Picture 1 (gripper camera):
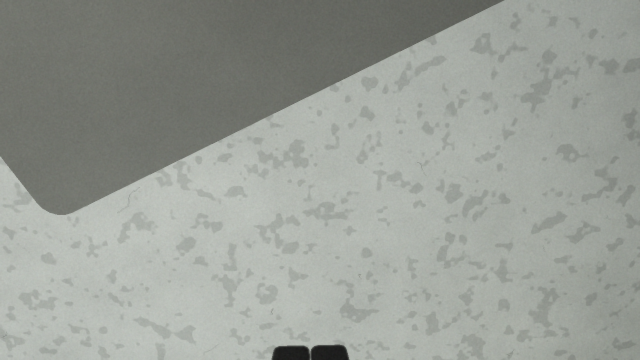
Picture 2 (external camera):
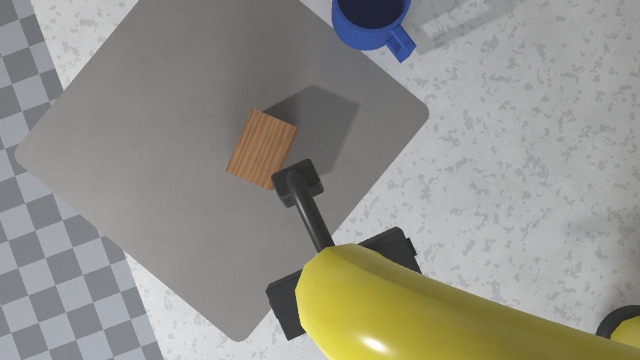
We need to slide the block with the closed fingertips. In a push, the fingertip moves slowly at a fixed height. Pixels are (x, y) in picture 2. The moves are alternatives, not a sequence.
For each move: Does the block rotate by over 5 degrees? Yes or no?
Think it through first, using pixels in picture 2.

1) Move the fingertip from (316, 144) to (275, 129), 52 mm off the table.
Center of mass: (263, 150)
Looking along the push, its line passes 24 mm right of the center of mass.
Pushing on the right turns it counterclockwise.
Answer: Yes

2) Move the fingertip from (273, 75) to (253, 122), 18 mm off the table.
Center of mass: (263, 150)
Looking along the push, its line passes 23 mm right of the center of mass.
Pushing on the right turns it counterclockwise.
Answer: Yes
